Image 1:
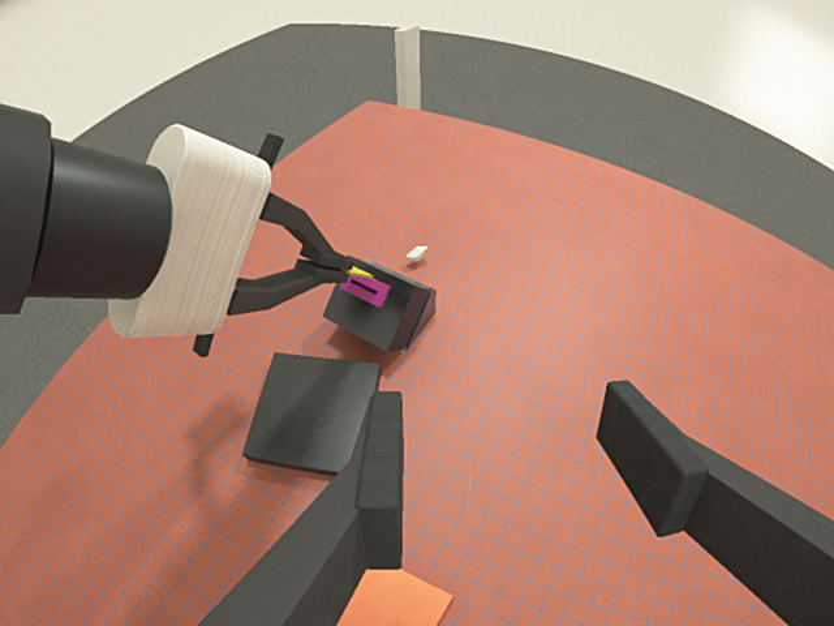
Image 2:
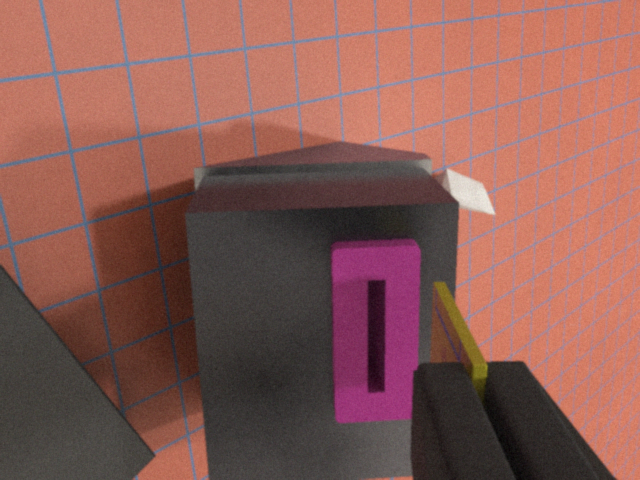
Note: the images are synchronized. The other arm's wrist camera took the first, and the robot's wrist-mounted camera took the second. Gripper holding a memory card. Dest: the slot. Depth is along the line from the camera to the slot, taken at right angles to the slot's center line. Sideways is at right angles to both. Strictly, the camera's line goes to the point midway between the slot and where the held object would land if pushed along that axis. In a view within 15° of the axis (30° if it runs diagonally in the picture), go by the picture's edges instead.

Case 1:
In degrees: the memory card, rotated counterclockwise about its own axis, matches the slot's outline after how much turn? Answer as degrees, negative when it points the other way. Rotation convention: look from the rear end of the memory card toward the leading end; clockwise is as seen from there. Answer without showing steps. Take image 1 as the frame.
1
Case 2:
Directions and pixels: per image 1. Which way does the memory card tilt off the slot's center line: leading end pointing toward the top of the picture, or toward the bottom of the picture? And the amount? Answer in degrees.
3° up
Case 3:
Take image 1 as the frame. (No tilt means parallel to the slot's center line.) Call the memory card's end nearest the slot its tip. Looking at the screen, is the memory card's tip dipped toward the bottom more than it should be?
No
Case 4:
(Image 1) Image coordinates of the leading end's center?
(360, 271)
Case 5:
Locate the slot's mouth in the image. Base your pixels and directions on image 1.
(363, 286)
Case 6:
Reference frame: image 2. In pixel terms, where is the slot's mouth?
(376, 337)
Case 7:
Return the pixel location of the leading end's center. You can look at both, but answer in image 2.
(436, 339)
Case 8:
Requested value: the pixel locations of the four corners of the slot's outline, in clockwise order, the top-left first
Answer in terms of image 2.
(367, 280), (385, 279), (384, 392), (367, 393)
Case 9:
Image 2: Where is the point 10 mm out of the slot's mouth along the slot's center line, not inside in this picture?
(383, 361)
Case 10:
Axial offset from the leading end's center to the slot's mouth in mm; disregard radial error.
8 mm
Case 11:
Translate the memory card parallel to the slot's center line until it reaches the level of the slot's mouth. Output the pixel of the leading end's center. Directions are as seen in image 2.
(427, 321)
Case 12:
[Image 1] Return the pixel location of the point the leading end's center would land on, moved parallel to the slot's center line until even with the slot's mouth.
(365, 272)
